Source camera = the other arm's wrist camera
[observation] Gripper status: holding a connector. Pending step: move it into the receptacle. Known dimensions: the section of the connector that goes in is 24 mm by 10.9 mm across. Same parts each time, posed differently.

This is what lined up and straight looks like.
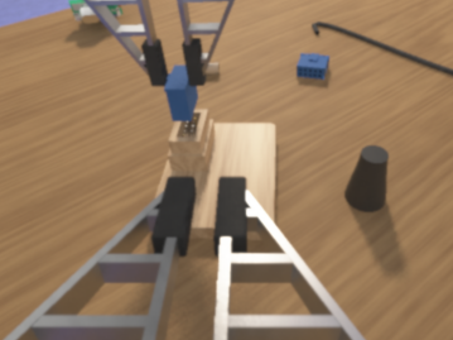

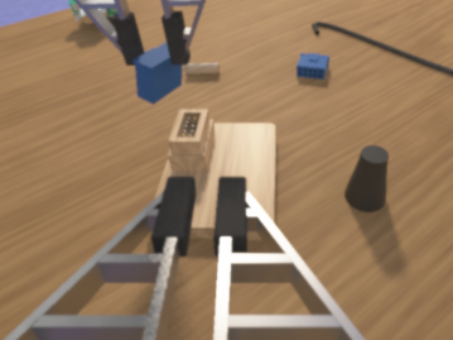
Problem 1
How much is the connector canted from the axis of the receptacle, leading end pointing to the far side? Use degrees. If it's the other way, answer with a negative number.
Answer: 3
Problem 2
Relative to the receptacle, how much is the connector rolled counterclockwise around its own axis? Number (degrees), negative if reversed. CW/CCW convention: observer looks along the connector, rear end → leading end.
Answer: -25
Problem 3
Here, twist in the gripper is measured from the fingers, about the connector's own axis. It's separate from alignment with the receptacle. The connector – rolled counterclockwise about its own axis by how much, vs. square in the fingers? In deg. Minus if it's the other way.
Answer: -25
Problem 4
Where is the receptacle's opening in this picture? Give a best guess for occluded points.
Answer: (189, 124)

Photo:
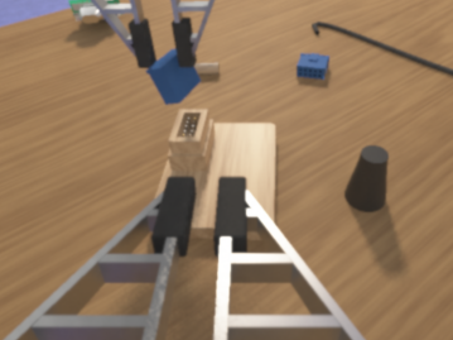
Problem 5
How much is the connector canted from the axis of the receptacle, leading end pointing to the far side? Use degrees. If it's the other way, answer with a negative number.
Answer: -12
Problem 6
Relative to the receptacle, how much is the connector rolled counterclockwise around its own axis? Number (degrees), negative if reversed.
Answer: -20
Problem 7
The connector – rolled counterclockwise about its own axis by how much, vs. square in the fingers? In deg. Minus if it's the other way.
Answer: -21
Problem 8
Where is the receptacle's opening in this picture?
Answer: (189, 124)

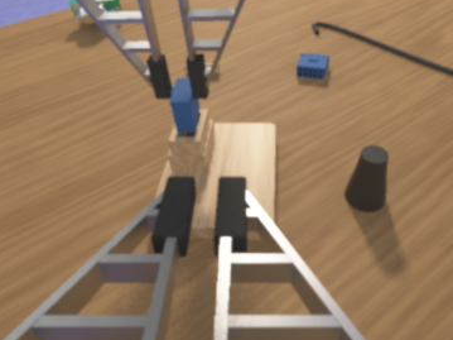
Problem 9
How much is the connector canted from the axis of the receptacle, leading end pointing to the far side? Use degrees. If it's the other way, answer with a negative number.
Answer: 0
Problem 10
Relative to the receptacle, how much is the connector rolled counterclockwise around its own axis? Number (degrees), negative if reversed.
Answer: 3
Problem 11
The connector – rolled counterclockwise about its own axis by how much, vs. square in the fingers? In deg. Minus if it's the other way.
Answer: 3
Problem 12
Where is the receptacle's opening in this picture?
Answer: (189, 124)

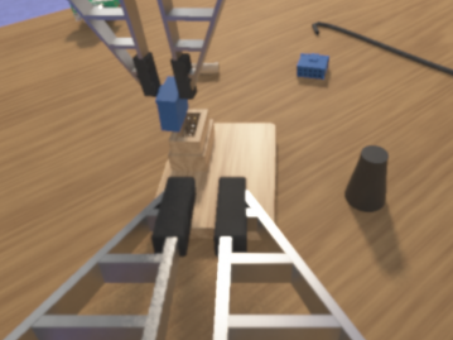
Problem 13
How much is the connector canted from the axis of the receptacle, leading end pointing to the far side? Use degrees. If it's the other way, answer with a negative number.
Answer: 1
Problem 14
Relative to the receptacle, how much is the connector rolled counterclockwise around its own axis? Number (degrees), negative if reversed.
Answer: -2
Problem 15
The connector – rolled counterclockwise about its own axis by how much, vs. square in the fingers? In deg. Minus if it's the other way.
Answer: 8
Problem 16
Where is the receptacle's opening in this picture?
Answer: (189, 124)
